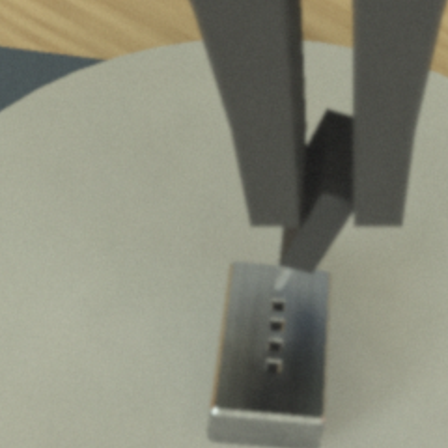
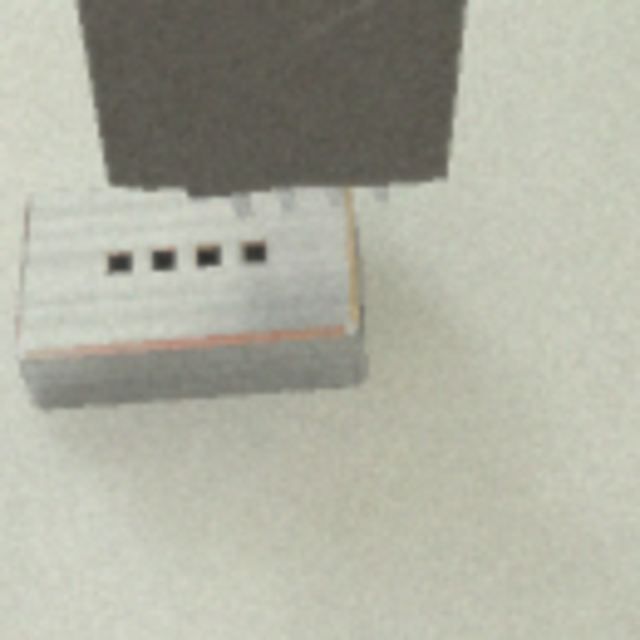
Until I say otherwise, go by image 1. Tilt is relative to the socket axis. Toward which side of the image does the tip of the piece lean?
Left
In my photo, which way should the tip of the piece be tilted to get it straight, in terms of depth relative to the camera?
Toward the camera
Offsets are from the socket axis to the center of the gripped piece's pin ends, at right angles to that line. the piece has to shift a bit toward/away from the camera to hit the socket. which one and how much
toward, 8 mm
